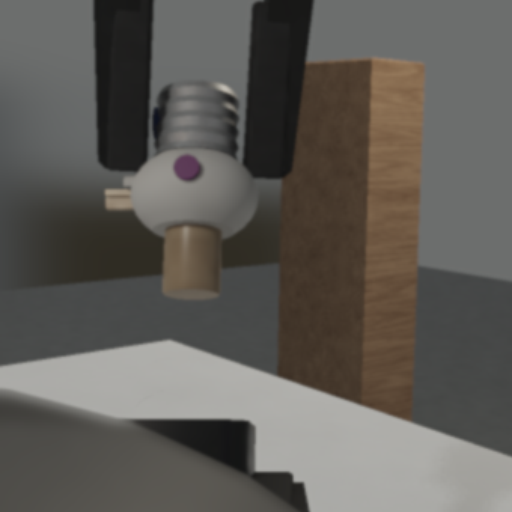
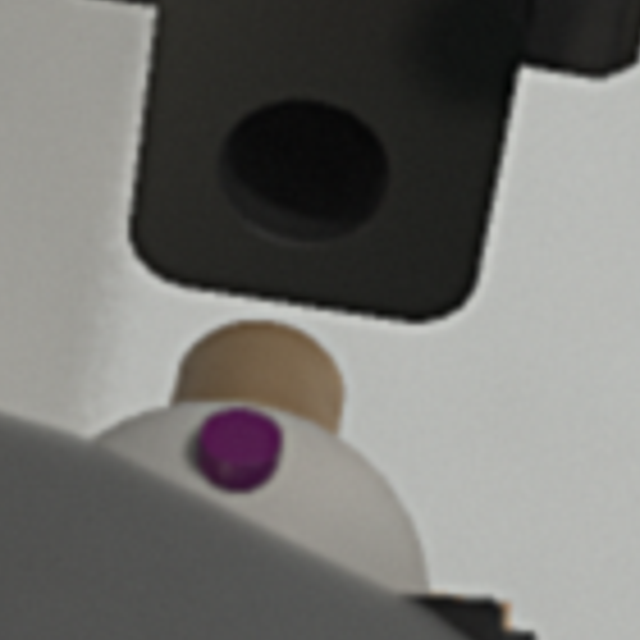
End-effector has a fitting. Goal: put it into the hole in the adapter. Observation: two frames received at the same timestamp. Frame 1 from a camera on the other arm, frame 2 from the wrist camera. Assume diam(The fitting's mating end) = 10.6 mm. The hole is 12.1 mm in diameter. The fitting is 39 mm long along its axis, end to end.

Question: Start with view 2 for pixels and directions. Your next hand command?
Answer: It's lined up and straight, so slide it straight in.
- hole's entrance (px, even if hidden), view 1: (187, 424)
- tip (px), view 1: (191, 294)
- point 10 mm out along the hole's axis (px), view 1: (188, 367)
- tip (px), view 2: (261, 384)
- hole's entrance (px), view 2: (304, 173)
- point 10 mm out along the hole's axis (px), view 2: (287, 258)
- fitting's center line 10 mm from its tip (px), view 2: (239, 491)
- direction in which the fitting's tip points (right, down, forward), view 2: [0.02, -0.43, 0.90]
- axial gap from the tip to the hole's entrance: 23.4 mm
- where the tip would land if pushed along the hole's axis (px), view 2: (304, 173)
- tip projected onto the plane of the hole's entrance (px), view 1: (187, 424)
